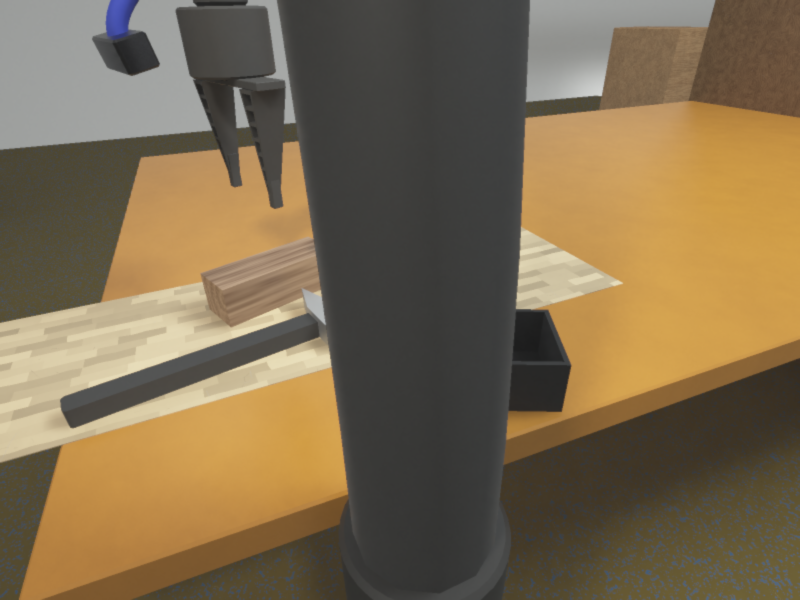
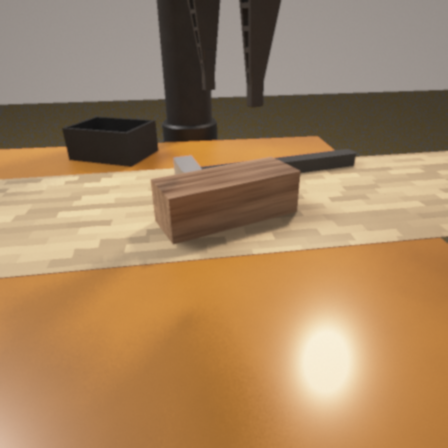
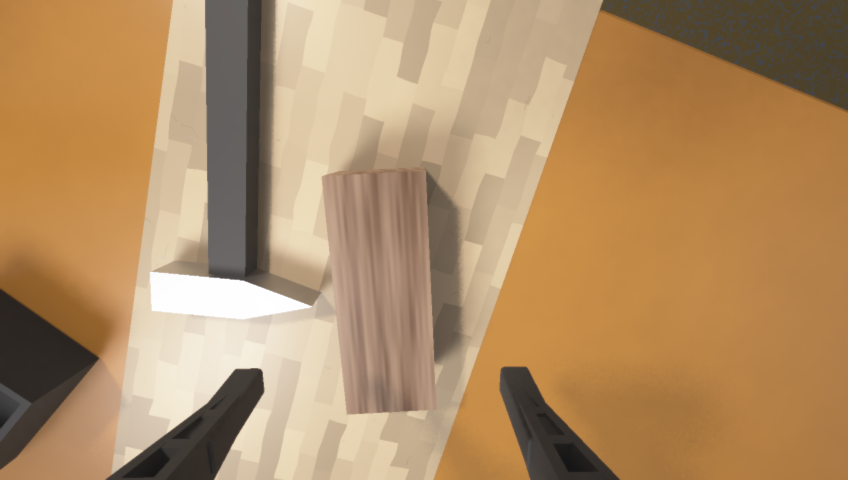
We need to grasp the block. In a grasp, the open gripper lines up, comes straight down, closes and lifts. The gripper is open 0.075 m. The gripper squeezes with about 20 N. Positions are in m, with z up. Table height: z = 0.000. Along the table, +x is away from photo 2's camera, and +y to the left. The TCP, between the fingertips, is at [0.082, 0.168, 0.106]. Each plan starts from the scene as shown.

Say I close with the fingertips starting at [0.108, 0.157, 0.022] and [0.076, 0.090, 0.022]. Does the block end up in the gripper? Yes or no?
No

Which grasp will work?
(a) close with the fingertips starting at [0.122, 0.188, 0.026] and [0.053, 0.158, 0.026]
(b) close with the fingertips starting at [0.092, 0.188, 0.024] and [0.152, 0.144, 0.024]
(a)

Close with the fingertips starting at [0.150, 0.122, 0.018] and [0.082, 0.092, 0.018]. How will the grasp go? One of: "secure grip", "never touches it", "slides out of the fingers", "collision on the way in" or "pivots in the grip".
never touches it
